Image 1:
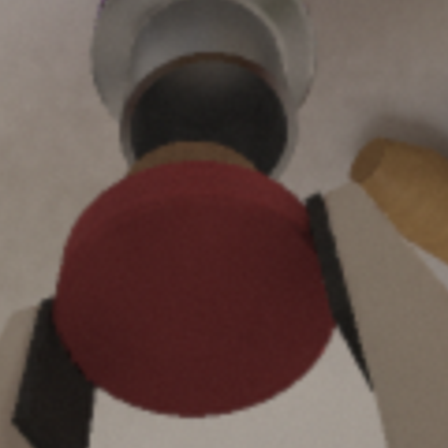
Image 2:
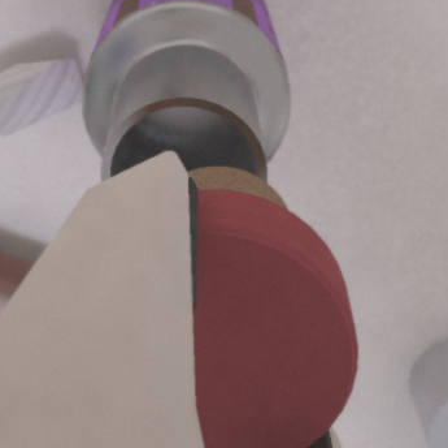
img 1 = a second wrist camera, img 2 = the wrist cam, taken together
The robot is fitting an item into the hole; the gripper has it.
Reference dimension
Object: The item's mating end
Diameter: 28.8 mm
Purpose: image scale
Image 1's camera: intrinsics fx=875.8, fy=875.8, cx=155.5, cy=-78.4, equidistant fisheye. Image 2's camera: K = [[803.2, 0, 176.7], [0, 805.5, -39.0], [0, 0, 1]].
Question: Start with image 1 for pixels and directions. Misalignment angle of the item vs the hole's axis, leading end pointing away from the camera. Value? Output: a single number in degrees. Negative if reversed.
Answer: +3
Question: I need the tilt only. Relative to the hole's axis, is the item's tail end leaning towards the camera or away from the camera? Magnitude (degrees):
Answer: towards, 3 deg
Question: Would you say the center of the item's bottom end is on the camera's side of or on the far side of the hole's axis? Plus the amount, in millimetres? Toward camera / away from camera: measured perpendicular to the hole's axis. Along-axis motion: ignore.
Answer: far side, 6.4 mm
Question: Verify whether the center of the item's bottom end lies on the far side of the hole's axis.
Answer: yes
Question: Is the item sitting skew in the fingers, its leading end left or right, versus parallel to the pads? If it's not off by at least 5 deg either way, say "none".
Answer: none
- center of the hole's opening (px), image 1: (209, 134)
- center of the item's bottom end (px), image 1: (192, 210)
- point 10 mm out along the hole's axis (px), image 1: (210, 160)
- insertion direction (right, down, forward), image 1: [0.03, -0.23, 0.97]
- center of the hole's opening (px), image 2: (183, 175)
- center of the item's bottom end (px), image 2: (219, 235)
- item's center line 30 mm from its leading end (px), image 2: (215, 349)
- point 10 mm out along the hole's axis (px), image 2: (183, 201)
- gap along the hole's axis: 16.2 mm
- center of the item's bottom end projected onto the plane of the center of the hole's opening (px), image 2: (217, 190)
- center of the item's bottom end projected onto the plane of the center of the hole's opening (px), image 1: (191, 164)
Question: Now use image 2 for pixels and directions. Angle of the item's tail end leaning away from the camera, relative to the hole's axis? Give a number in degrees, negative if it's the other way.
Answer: -1
